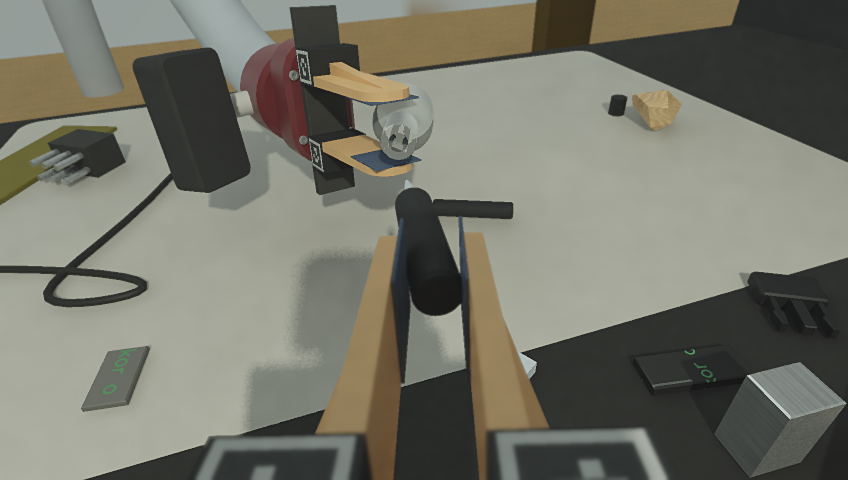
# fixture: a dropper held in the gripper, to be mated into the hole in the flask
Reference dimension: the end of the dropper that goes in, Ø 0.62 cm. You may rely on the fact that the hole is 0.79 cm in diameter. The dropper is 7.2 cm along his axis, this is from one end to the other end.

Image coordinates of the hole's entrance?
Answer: (398, 142)

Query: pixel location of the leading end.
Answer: (406, 181)

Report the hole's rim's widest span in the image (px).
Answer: 20 px

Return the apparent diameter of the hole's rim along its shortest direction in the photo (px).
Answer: 19 px

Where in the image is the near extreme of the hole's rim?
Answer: (399, 133)

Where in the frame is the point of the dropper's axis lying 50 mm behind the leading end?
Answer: (425, 247)

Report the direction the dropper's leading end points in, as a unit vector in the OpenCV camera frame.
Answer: [-0.12, -0.42, 0.90]

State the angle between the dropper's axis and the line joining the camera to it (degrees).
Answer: 19°

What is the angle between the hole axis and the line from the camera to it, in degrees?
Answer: 17°

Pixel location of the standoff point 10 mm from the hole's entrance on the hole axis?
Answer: (396, 149)

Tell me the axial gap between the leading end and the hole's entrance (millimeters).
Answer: 39 mm

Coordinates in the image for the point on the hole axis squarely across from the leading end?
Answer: (390, 175)

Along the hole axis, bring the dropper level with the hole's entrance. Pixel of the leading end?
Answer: (411, 147)

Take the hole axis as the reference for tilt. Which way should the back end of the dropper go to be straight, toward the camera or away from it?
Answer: Away from the camera, by 4°.

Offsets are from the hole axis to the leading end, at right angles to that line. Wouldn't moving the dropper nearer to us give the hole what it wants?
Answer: Yes

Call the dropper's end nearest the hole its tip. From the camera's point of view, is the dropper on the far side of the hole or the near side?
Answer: The far side

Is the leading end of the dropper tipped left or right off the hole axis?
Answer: left

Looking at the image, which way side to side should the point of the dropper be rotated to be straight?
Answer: Right

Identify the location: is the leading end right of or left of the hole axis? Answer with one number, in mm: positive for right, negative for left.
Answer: 6

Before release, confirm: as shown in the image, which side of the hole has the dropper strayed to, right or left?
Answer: Right

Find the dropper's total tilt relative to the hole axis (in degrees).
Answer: 8°
